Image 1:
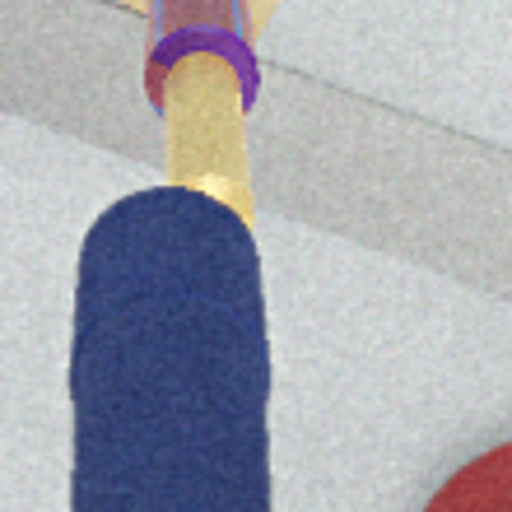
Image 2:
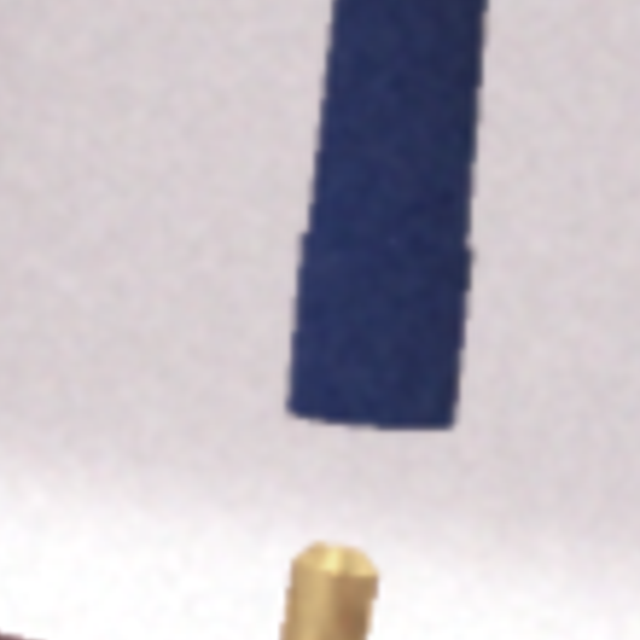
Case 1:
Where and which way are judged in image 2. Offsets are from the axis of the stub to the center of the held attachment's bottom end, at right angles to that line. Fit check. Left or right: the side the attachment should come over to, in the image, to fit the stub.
Left

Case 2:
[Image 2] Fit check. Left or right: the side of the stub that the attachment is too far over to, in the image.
Right

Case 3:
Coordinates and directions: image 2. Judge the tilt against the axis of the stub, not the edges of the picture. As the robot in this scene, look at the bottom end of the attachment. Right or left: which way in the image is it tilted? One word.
right

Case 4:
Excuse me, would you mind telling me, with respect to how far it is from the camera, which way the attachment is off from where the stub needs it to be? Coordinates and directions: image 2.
Too far from the camera

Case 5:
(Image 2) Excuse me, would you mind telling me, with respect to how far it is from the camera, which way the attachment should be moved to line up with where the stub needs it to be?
Nearer the camera

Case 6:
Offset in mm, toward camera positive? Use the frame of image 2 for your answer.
-3.7 mm
